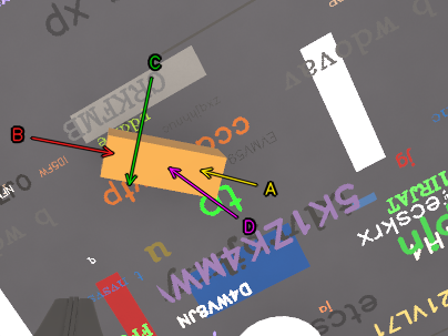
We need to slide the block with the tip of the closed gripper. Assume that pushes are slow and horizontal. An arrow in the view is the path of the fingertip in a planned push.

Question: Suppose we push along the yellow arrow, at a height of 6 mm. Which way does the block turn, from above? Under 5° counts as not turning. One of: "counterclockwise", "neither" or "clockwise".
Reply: neither
